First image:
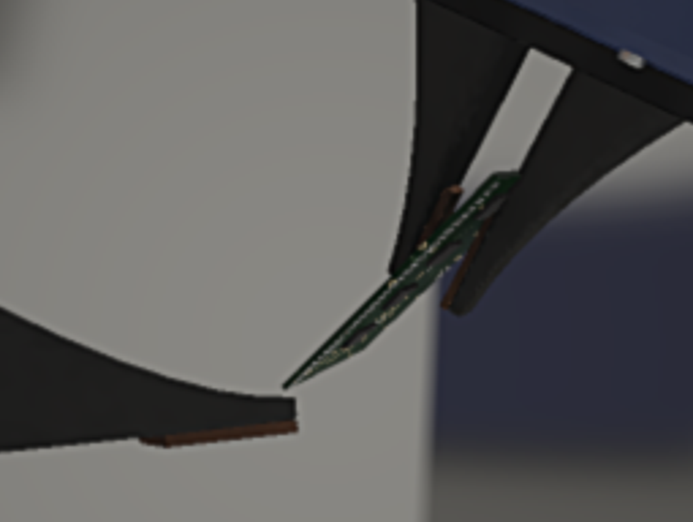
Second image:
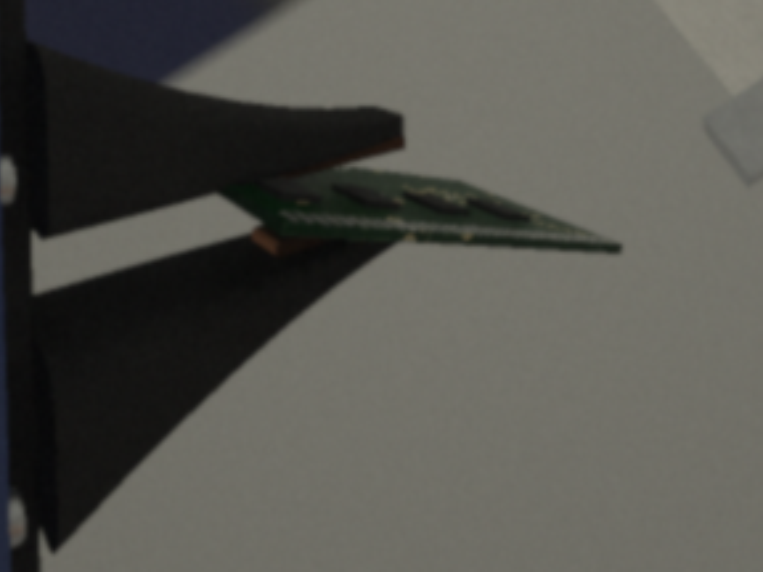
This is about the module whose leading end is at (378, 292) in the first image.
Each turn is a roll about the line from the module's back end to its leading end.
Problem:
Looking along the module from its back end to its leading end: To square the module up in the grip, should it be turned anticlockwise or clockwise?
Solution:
Clockwise
